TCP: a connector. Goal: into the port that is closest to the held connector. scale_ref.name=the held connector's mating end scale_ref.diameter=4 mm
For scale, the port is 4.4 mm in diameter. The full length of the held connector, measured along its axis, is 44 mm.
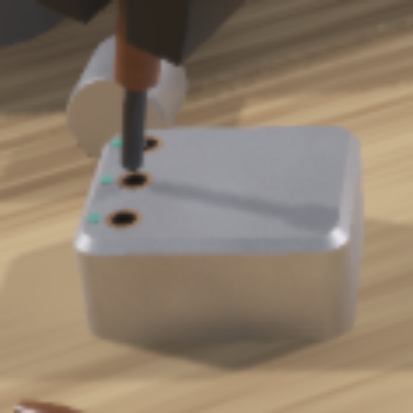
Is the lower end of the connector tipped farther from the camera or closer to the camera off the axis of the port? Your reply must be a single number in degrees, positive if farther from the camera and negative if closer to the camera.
8
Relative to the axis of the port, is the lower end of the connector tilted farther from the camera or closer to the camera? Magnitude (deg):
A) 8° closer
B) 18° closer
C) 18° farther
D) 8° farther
D
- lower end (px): (131, 166)
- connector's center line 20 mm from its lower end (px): (137, 66)
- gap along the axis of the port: 3.1 mm
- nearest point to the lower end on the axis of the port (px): (132, 164)
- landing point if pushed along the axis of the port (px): (133, 181)
